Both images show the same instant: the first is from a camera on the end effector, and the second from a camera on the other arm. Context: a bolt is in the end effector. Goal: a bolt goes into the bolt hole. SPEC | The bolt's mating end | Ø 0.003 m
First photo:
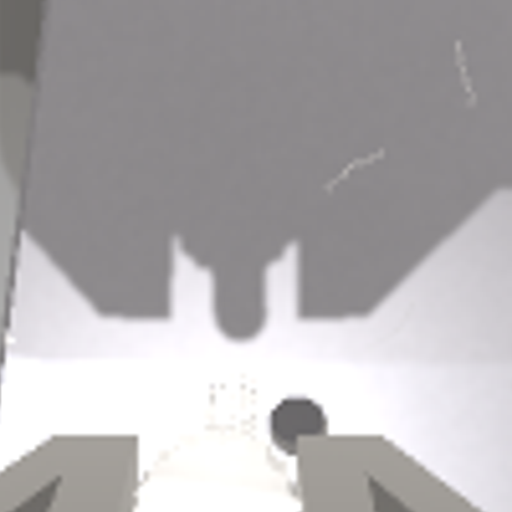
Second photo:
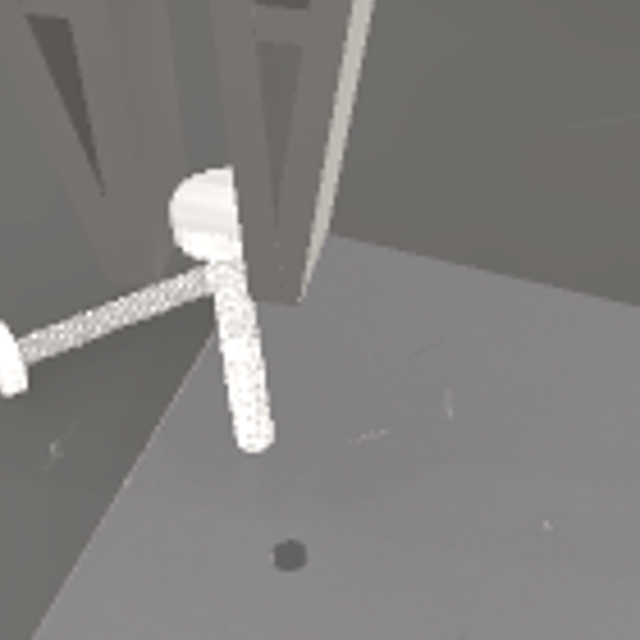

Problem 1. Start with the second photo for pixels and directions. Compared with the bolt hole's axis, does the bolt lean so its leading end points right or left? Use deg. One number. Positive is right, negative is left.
1
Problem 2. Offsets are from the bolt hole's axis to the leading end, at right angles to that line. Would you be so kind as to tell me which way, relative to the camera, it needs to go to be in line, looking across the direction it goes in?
Toward the camera
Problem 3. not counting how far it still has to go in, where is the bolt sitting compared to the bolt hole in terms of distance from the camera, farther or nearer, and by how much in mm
farther, 4.5 mm
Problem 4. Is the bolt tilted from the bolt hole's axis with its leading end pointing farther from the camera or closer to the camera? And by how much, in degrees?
1° closer
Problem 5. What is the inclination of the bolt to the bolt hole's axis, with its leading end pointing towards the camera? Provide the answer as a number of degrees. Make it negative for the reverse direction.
1
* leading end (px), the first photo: [236, 398]
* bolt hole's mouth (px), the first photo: [297, 426]
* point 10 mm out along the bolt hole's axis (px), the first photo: [300, 469]
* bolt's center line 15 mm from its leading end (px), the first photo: [225, 467]
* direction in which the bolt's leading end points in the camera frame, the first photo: [0.03, 0.00, 1.00]
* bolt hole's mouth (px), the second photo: [289, 555]
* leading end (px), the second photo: [255, 438]
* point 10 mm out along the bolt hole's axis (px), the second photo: [282, 477]
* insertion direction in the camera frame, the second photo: [0.08, 0.59, 0.81]
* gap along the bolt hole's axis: 9.9 mm
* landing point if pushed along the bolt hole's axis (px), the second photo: [264, 516]
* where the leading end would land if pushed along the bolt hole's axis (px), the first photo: [238, 360]
